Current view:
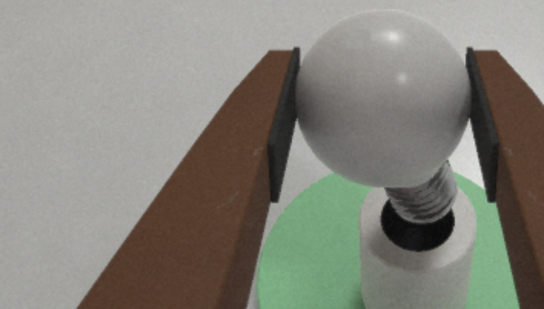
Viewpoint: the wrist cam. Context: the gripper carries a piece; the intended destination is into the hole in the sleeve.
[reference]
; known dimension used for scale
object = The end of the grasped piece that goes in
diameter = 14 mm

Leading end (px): [424, 193]
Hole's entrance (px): [417, 218]
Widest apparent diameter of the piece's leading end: 67 px
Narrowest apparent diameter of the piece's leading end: 58 px
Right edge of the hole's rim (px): [454, 221]
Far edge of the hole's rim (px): [419, 187]
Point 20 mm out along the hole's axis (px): [420, 152]
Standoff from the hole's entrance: 4.3 mm
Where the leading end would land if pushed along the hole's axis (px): [423, 206]
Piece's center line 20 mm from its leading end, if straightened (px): [428, 125]
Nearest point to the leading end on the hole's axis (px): [418, 205]
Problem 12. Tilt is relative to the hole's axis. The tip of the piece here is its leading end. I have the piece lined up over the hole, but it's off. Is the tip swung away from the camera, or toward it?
Away from the camera.
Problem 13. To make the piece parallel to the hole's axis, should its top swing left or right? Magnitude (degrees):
15° right
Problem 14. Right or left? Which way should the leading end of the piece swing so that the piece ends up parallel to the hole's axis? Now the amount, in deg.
15° left
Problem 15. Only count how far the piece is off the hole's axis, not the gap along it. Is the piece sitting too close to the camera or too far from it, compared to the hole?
Too far
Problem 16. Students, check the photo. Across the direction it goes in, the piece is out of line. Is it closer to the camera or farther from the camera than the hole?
Farther
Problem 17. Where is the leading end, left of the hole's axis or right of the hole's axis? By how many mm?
1.1 mm right
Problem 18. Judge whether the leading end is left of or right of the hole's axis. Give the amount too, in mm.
1.1 mm right
